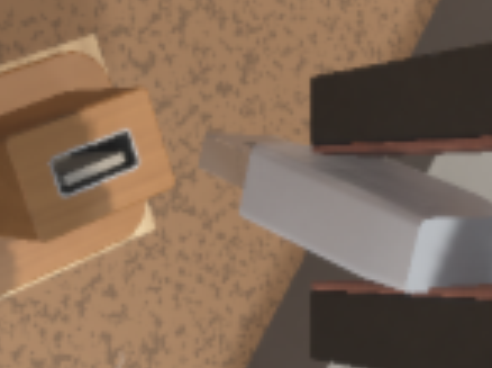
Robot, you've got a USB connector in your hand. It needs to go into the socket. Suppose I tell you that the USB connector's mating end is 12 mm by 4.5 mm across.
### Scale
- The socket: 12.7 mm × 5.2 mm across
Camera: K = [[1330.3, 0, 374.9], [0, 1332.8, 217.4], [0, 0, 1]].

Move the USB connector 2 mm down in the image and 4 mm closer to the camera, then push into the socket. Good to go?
Not yet. Tilt the USB connector's back end 16° up in the image and 7° closer to the camera, pivoting on its tip. Turn it 22° counterclockwise, as seen from its back end. Then make that move, and push it straight in.
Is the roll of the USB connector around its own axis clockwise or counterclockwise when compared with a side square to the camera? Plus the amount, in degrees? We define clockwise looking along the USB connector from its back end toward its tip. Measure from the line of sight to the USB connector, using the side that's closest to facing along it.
counterclockwise, 17°
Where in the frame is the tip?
[237, 150]
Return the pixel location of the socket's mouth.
[95, 162]
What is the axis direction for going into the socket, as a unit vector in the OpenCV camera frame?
[-0.65, -0.05, 0.76]
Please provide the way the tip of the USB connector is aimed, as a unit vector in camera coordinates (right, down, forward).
[-0.70, -0.32, 0.64]
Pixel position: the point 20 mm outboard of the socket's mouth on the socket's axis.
[171, 165]
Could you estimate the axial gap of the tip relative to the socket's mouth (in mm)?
29 mm
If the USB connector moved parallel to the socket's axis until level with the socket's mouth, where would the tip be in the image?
[120, 149]
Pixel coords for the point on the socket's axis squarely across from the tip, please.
[211, 166]
